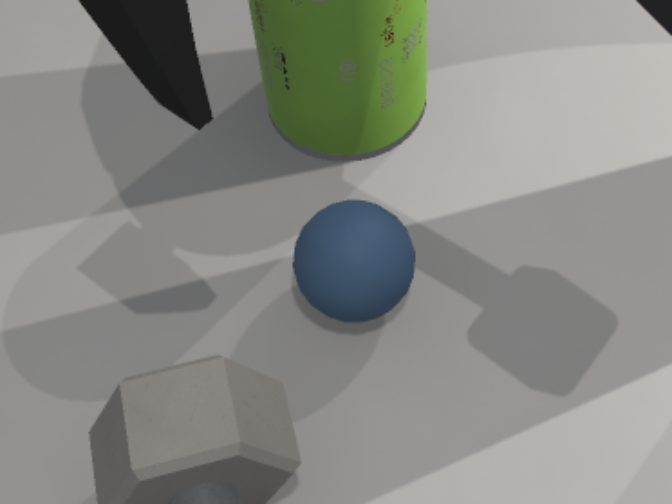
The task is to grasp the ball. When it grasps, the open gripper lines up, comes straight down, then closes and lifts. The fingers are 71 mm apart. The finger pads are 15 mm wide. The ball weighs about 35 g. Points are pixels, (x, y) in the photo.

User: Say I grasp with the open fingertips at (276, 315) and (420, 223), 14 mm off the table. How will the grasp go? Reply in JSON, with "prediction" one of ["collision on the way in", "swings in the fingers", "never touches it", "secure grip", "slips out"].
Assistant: {"prediction": "secure grip"}
